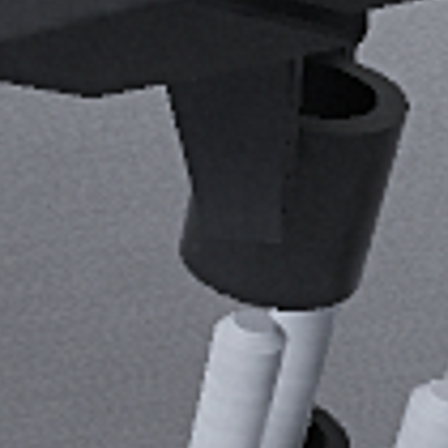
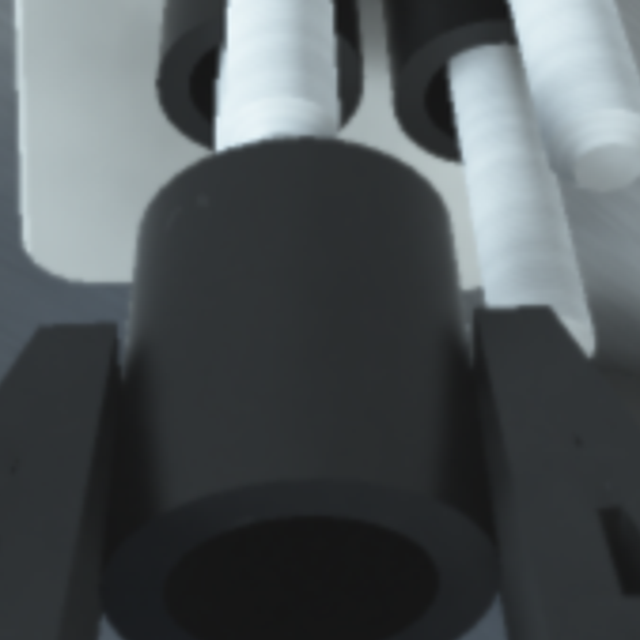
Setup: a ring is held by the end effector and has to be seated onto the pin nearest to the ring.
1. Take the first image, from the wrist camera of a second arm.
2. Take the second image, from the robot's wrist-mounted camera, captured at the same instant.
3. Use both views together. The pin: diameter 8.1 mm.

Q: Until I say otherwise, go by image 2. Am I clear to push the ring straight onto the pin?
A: Yes. It's lined up and straight, so slide it straight on.
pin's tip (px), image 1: x=254, y=321
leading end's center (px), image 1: x=269, y=263
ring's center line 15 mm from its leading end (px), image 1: x=299, y=137
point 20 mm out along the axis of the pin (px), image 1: x=292, y=157
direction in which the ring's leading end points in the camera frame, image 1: [-0.11, 0.78, 0.61]
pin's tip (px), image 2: x=281, y=156
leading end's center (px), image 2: x=295, y=242
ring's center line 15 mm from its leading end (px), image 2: x=300, y=480
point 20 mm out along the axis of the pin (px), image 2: x=283, y=445
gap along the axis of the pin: 7 mm
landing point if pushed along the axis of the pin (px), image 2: x=294, y=156
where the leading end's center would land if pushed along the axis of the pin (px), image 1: x=256, y=317
